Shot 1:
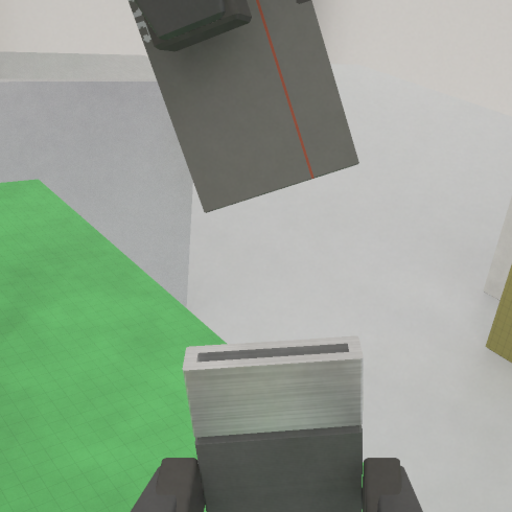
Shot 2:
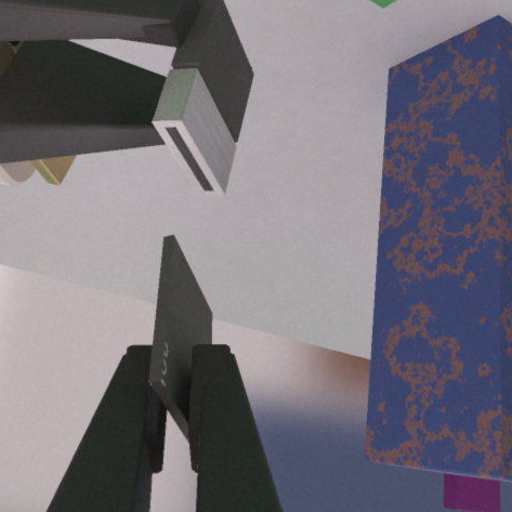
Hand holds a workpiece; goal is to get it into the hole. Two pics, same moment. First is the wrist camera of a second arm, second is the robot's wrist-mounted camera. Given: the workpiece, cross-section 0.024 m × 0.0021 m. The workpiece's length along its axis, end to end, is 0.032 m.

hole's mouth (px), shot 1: x=273, y=352
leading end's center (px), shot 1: x=282, y=188
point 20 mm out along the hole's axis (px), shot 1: x=264, y=239
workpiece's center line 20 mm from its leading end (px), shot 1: x=237, y=51
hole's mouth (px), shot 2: x=190, y=161
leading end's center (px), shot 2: x=189, y=276
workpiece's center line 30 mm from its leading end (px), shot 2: x=181, y=411
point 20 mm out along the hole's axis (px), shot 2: x=168, y=242
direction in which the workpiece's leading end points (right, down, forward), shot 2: [-0.01, -0.64, 0.76]
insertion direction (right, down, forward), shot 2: [0.20, -0.84, 0.50]
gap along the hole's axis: 25.9 mm
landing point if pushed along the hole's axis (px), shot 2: x=217, y=168
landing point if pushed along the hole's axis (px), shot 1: x=290, y=334
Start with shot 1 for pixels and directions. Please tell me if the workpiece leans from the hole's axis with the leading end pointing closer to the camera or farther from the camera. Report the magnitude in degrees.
closer, 17 degrees
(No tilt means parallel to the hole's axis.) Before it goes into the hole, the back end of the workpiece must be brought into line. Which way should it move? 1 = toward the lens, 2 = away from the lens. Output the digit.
1
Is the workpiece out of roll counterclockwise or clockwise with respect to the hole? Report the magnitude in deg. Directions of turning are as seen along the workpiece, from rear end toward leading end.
counterclockwise, 1 degree
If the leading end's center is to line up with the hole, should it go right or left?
left
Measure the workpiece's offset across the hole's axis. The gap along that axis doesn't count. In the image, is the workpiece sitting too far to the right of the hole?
Yes
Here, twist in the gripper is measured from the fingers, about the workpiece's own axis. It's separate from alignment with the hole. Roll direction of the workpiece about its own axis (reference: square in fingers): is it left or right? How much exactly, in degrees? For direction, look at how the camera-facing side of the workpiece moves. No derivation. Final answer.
right, 16 degrees
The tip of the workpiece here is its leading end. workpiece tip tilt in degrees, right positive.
15
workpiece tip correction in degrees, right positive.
-15
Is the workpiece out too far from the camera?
Yes
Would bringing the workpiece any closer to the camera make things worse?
No
